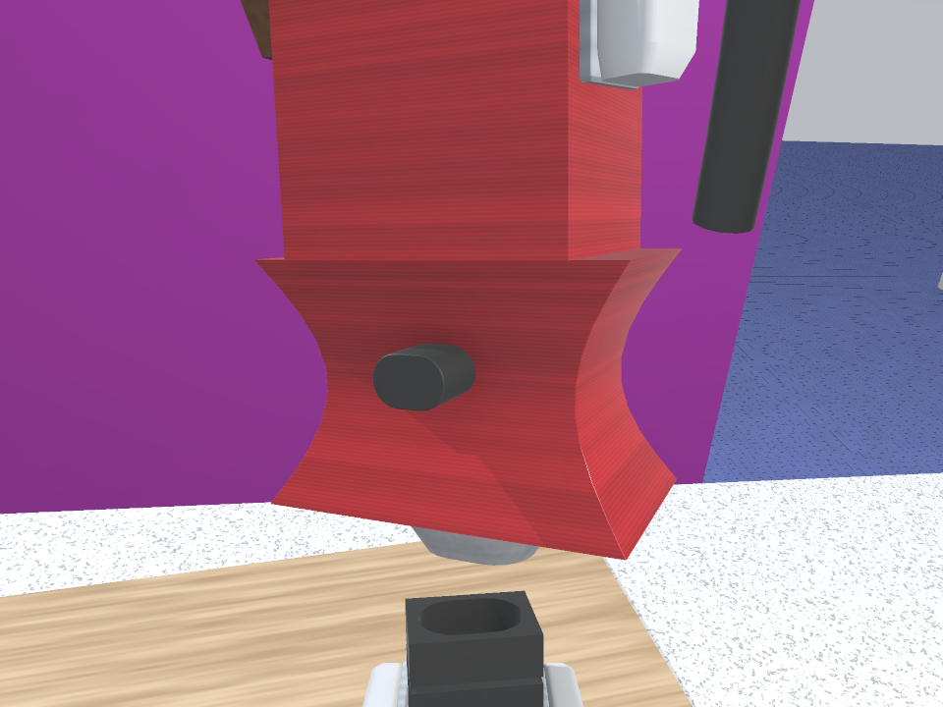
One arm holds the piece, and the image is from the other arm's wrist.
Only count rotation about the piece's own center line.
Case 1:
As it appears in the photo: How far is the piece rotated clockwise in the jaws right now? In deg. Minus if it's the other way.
-23

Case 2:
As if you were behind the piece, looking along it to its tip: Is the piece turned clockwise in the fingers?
No

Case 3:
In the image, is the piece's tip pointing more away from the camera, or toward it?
Away
